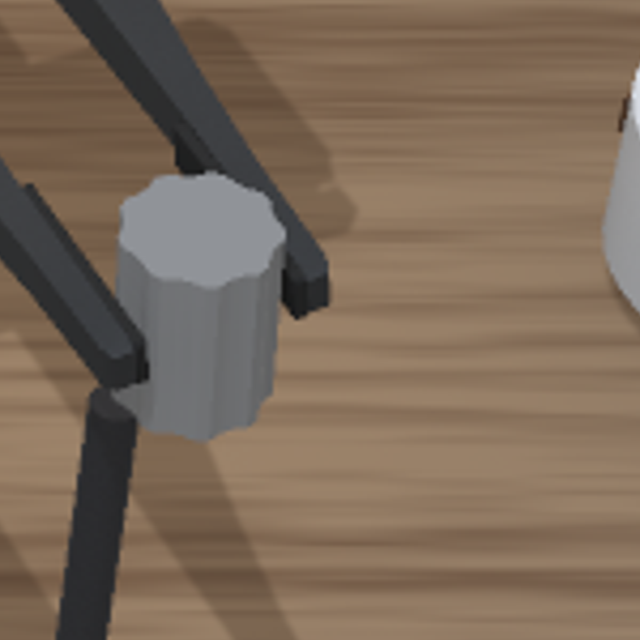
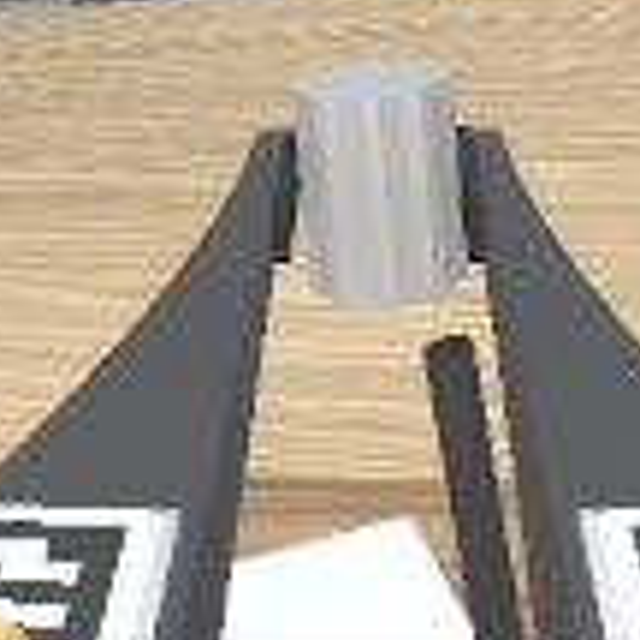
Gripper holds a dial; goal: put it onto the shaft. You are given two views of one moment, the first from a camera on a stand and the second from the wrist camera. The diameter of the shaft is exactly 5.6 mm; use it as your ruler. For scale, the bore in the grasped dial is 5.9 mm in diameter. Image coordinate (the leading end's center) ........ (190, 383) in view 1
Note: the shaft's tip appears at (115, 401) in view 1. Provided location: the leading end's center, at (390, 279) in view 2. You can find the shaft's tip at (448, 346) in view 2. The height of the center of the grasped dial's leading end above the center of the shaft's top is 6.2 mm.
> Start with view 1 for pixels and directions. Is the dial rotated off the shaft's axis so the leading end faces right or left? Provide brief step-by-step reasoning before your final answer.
Leading end at (190, 383)
20 mm back along its center line: (199, 242)
If it were straight, that would be at (213, 238)
The difference has a component of 13.2 px left
At about 10.11 px/mm, that's 13.2 / 10.11 = 1.3 mm
Its top leans asin(1.3 / 20) = 4° that way, so its leading end points right
=> right
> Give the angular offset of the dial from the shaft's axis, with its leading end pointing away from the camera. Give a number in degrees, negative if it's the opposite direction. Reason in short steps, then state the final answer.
Leading end at (190, 383)
20 mm back along its center line: (199, 242)
If it were straight, that would be at (213, 238)
The difference has a component of 6.2 px closer to the camera
At about 6.57 px/mm, that's 6.2 / 6.57 = 0.9 mm
Its top leans asin(0.9 / 20) = 3° that way, so its leading end points farther from the camera
=> 3
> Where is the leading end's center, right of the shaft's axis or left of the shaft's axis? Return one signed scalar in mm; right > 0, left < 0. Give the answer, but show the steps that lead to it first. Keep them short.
Leading end at (190, 383), shaft at (115, 401)
Gap along the axis ≈ 6.2 mm
Pushed straight on, it lands at (184, 427)
Its miss has a component of 72.1 px right
Scale that way ≈ 9.74 px/mm
Offset = 72.1 / 9.74 = 7.4 mm
=> 7.4
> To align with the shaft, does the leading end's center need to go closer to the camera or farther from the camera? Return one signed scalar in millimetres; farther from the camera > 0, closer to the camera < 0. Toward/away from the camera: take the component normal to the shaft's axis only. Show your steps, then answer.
View 1: leading end at (190, 383), shaft at (115, 401)
View 2: leading end at (390, 279), shaft at (448, 346)
Let g be the gap along the axis, d the offset away from view 1's camera, and s the offset to the right in view 1
s ≈ 7.4 mm
In view 1 it looks 3.1 mm out along the axis: 0.73 g + 0.68 d - 0.01 s = 3.1
In view 2 it looks 8.1 mm out along the axis: 0.92 g - 0.32 d + 0.23 s = 8.1
Solving: g = 6.2 mm, d = -2.0 mm
=> 2.0
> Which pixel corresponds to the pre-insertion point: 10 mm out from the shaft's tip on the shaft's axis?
(125, 331)
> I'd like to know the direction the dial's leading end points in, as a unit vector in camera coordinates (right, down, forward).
[0.04, 0.79, 0.61]
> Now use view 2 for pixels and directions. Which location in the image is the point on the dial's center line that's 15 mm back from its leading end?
(377, 143)
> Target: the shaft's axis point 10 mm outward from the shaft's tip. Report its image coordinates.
(432, 257)
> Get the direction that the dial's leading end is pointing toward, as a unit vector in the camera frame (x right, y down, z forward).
[0.09, 0.96, 0.25]
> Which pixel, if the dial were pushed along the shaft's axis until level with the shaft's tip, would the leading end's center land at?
(400, 332)
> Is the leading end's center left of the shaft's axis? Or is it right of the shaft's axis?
left
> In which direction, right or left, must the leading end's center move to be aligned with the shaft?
right
